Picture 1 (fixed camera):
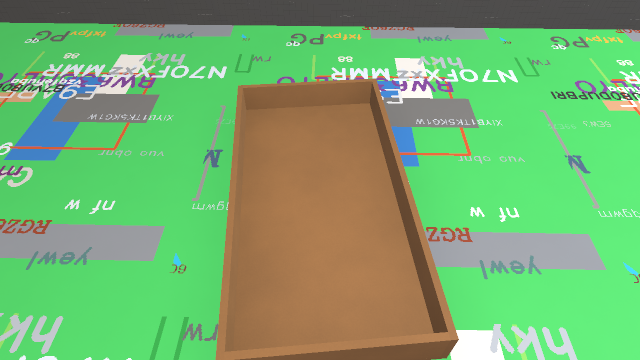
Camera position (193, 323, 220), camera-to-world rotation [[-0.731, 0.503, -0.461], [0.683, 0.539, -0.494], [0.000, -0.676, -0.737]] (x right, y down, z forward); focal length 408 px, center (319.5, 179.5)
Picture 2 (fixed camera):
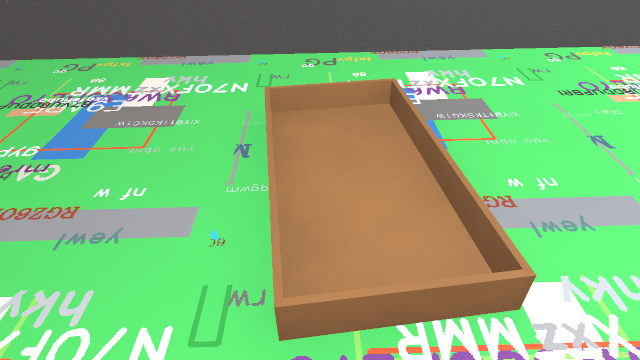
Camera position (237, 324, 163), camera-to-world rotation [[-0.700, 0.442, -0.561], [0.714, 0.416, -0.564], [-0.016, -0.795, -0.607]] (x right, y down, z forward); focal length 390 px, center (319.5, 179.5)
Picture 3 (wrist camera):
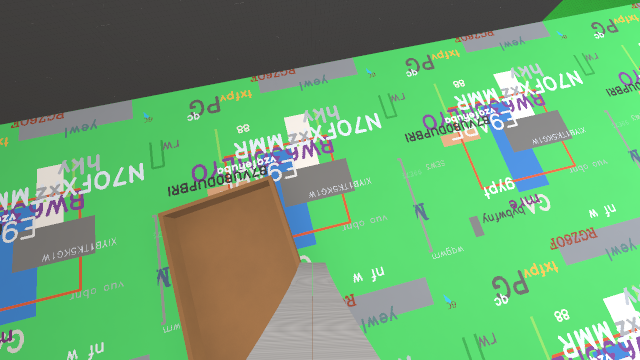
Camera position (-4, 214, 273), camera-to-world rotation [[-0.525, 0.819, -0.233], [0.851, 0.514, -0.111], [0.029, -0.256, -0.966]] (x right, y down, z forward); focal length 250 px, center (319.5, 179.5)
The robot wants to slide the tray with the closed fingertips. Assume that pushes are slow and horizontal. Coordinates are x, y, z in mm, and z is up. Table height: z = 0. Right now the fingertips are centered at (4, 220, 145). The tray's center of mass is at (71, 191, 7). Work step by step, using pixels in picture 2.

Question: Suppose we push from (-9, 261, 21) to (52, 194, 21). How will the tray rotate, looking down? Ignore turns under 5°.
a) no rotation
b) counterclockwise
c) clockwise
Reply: Center of mass: (355, 173)
Path: (514, 147) to (377, 146)
Looking along the push, its line passes 12 mm right of the center of mass.
Pushing on the right turns it counterclockwise.
Answer: b
